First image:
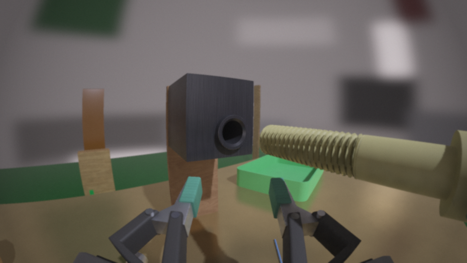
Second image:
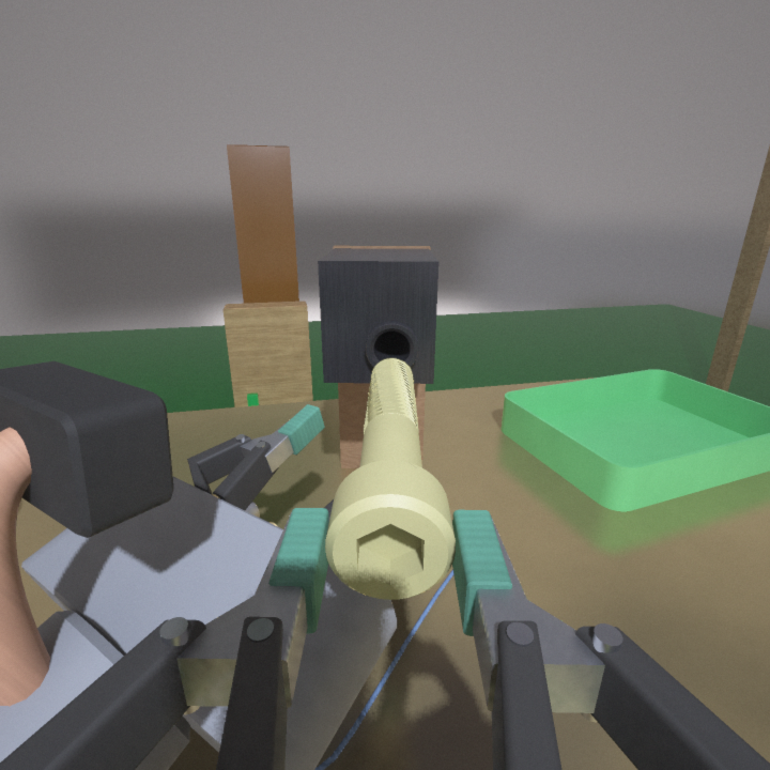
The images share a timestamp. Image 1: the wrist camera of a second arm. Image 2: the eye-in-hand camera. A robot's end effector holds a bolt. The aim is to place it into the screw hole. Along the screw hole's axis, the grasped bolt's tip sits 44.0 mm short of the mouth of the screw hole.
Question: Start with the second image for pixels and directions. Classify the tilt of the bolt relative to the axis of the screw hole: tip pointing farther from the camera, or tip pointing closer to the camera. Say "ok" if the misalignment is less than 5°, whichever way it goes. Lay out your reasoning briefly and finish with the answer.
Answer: Tip at [391, 377]
50 mm back along its center line: [391, 423]
If it were straight, that would be at [391, 423]
The difference has a component of 0.0 px farther from the camera
At about 2.42 px/mm, that's 0.0 / 2.42 = 0.0 mm
Its tail end leans asin(0.0 / 50) = 0° that way
So: ok
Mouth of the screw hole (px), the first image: [234, 132]
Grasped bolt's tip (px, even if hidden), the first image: [269, 139]
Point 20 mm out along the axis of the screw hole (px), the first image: [247, 135]
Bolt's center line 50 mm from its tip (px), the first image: [340, 153]
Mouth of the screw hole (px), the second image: [392, 349]
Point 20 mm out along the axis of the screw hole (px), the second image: [391, 360]
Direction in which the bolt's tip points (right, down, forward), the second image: [0.02, -0.36, 0.93]
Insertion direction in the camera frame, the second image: [0.02, -0.36, 0.93]
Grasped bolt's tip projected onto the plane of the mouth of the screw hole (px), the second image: [392, 350]
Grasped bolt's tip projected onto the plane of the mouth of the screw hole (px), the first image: [234, 132]

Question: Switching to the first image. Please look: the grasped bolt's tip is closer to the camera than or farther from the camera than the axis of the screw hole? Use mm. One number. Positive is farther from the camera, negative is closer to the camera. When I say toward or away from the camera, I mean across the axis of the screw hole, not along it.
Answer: 0.0
